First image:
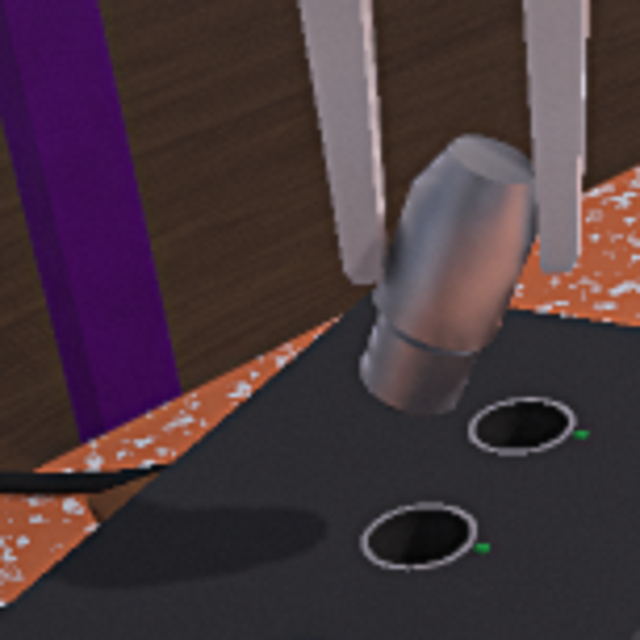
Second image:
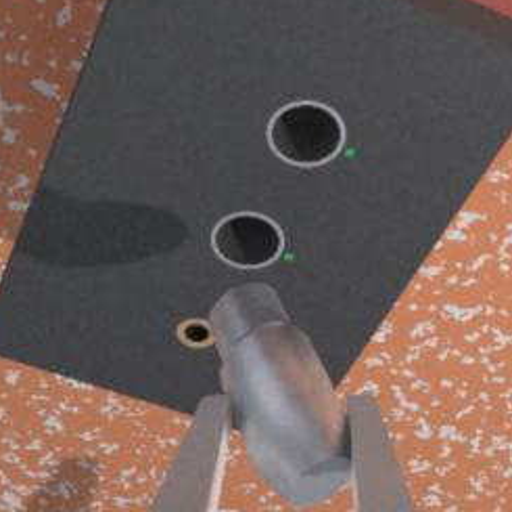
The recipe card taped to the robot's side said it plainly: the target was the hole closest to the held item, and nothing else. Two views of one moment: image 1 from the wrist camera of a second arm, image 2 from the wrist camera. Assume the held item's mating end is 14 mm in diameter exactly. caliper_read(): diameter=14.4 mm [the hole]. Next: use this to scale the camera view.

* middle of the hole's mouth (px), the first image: [419, 536]
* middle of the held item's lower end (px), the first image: [405, 394]
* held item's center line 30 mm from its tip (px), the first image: [474, 210]
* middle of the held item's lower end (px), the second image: [239, 302]
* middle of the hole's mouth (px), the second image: [247, 240]
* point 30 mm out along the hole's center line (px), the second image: [232, 354]
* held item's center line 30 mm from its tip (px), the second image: [300, 439]
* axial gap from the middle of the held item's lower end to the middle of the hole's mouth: 21 mm
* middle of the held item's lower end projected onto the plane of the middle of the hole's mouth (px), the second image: [249, 229]
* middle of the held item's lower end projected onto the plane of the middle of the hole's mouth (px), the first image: [424, 522]

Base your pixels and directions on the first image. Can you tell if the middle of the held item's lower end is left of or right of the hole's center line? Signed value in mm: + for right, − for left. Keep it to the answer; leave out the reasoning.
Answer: 1

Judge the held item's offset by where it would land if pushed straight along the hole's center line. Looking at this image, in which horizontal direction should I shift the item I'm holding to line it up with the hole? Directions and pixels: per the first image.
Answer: To the left.

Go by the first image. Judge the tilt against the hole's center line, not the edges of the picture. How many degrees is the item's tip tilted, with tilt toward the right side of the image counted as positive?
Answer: -24°

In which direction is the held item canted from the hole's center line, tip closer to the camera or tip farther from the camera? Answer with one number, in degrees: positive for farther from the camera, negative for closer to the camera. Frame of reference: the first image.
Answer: 8

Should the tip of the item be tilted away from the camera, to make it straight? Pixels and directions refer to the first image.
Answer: No

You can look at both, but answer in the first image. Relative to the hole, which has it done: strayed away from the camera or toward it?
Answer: away

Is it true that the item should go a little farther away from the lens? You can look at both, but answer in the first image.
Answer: No
